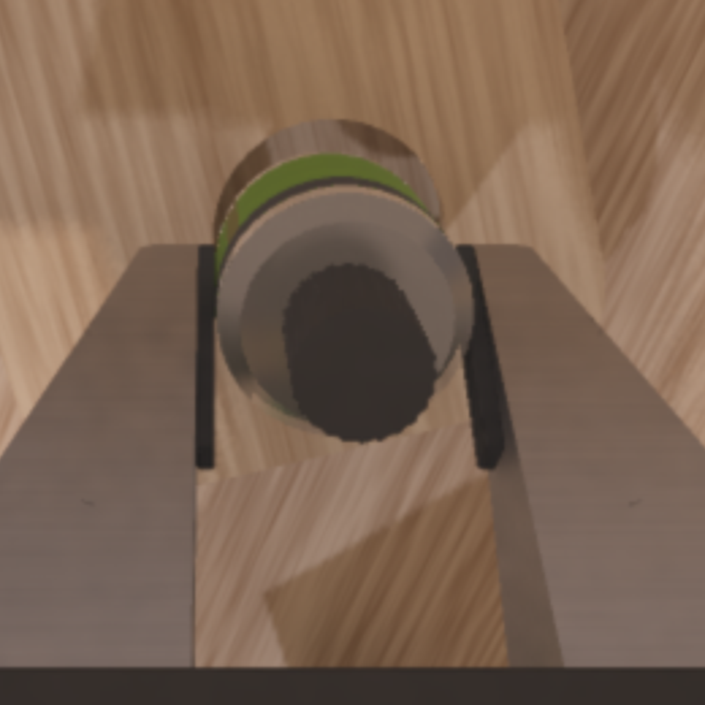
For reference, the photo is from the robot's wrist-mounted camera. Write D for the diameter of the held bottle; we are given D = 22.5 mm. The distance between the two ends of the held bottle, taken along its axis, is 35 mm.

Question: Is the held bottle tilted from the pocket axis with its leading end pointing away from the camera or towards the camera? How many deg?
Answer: 0°
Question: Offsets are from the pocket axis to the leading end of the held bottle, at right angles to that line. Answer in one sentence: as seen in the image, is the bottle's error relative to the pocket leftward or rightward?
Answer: Its error is leftward.
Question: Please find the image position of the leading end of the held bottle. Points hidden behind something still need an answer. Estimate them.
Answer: (323, 254)
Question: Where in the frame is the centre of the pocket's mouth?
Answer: (329, 234)
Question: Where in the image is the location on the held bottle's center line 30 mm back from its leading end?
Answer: (356, 352)
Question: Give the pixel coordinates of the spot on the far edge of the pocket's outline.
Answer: (364, 338)
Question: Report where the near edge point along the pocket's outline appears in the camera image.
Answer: (291, 125)
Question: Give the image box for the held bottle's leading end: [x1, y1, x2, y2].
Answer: [236, 167, 411, 336]
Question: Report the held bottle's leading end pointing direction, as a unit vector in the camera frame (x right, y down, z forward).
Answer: [0.00, -0.30, 0.95]
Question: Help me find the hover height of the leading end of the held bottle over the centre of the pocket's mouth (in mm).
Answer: 6.1 mm
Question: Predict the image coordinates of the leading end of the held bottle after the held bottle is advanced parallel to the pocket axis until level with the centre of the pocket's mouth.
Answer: (318, 239)
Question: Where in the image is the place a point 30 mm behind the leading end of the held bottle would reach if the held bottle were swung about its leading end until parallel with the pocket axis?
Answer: (355, 352)
